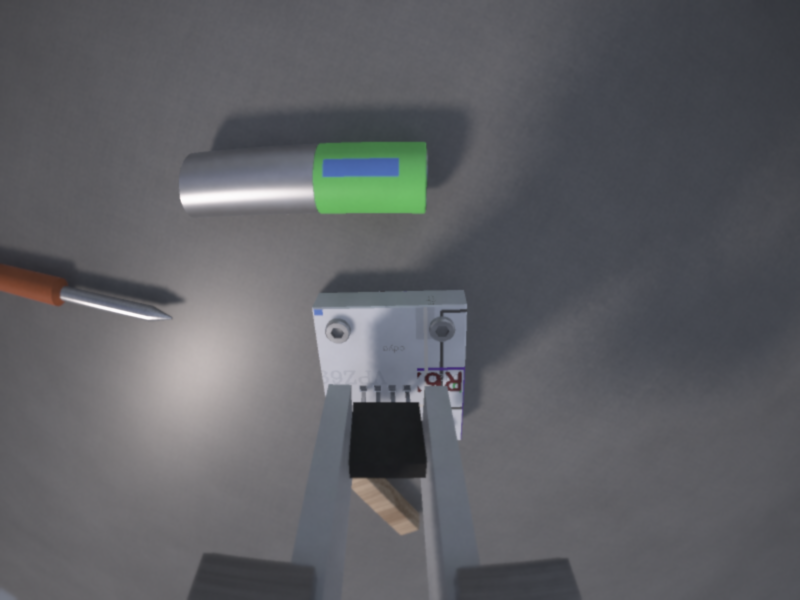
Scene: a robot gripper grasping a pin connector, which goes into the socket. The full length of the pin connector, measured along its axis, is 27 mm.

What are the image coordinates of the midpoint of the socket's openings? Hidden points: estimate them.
(384, 388)
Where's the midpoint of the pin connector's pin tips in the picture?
(385, 393)
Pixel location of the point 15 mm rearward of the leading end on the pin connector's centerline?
(386, 432)
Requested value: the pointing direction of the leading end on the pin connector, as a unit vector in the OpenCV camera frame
[-0.04, -0.38, 0.92]
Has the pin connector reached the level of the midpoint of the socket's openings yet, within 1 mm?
yes
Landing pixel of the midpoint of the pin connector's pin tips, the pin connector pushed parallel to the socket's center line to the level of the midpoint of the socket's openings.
(385, 391)
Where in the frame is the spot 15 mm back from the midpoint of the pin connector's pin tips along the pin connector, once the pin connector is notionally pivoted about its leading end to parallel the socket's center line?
(381, 434)
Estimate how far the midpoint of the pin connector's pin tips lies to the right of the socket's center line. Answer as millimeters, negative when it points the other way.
0.3
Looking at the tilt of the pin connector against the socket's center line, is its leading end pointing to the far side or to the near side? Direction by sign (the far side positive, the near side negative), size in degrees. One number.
3
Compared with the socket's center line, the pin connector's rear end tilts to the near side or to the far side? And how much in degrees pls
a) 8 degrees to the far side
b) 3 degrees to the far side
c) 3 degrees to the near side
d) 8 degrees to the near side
c
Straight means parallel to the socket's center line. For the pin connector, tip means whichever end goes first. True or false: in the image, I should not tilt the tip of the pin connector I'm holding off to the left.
True
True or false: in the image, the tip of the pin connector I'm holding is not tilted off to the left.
False
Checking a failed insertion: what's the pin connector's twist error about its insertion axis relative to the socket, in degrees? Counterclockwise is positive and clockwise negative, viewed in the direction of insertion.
-4°
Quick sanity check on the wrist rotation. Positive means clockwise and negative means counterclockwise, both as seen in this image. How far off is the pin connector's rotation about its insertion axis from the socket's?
4°
